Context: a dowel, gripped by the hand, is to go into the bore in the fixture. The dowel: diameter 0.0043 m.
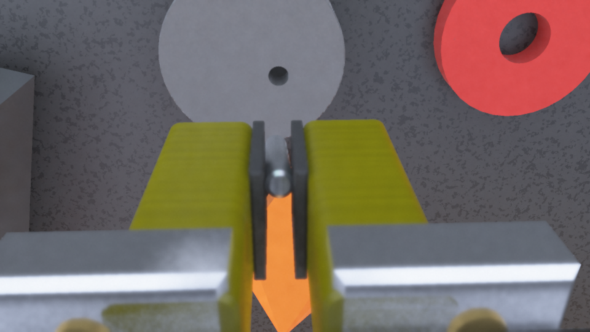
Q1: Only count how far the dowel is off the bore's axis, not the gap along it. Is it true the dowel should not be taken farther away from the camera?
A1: Yes

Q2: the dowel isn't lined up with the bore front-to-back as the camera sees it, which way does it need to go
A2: forward, toward the camera

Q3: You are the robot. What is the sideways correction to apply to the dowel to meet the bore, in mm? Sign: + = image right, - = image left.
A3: +1 mm

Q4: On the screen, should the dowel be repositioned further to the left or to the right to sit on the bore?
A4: It should be repositioned further to the right.

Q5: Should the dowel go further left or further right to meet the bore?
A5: right

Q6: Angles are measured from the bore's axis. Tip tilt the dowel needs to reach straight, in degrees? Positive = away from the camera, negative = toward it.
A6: -15°

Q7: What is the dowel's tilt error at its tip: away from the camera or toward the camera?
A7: The tip is off by 15° away from the camera.
